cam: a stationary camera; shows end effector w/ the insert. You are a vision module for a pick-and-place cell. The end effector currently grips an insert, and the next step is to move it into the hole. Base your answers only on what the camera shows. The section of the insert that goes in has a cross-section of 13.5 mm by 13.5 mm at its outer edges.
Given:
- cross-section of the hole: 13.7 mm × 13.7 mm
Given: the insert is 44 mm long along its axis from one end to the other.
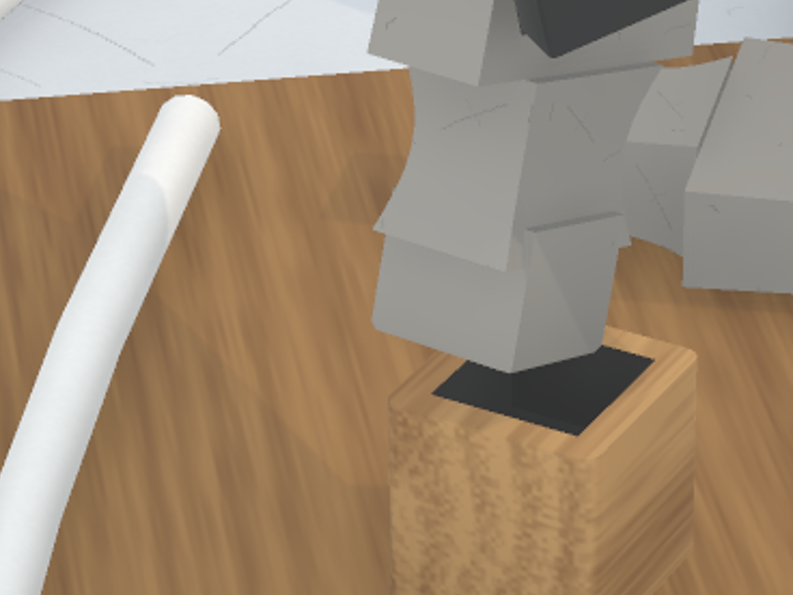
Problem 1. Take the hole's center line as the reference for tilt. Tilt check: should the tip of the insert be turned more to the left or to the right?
right
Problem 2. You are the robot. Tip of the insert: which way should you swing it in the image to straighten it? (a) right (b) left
a
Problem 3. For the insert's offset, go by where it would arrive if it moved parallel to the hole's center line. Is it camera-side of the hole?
Yes.
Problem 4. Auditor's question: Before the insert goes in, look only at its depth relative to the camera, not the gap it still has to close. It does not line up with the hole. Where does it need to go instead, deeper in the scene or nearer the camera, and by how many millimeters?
Deeper in the scene, 7.2 mm
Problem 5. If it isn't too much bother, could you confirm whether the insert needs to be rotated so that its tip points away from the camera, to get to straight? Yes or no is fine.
Yes
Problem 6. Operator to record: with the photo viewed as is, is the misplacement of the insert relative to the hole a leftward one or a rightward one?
Leftward
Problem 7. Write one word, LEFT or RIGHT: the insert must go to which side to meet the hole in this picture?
RIGHT
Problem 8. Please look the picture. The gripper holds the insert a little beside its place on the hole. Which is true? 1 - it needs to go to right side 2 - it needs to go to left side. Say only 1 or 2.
1
